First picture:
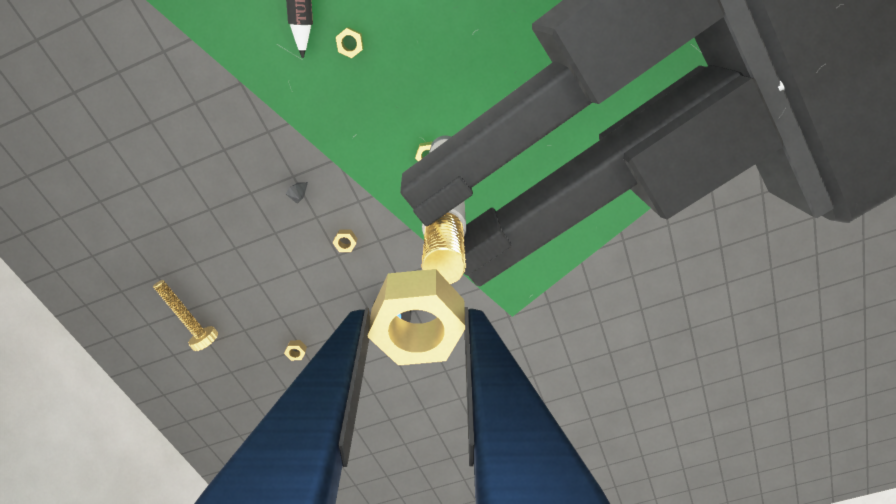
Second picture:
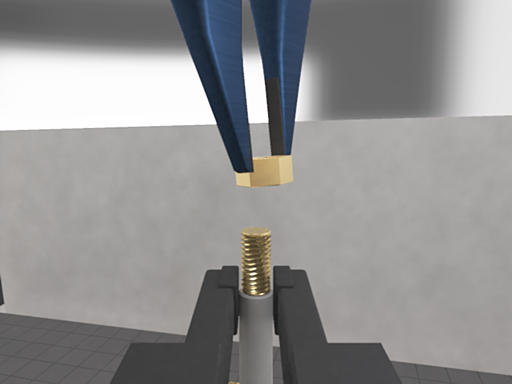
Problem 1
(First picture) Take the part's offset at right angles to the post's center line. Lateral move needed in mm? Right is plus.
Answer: 6.0 mm
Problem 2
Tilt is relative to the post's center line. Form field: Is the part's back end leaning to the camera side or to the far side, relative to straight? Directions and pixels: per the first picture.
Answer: The back end leans 5° to the far side.
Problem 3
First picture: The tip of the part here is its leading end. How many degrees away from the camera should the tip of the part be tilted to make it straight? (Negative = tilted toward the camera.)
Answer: 5°
